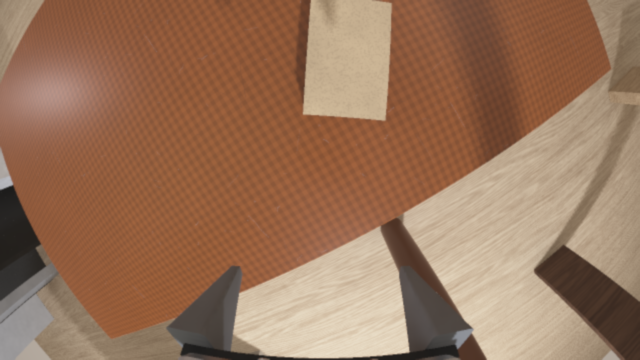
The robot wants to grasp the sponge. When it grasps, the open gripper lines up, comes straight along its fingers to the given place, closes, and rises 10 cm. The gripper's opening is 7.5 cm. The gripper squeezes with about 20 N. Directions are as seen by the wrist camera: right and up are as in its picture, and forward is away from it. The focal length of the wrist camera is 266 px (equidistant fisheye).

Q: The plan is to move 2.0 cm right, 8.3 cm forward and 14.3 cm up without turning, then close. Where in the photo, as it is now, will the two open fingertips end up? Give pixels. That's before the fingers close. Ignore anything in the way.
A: [298, 57] and [389, 59]

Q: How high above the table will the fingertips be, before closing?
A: 1.5 cm

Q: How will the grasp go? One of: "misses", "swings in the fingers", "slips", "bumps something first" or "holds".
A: holds

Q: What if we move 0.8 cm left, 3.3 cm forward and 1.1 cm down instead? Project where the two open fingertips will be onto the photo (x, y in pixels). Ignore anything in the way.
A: [244, 268] and [369, 269]

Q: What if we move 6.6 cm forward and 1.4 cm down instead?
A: [268, 259] and [372, 259]

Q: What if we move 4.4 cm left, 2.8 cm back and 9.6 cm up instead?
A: [135, 58] and [301, 34]

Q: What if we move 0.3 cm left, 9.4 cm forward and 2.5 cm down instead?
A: [271, 261] and [361, 262]
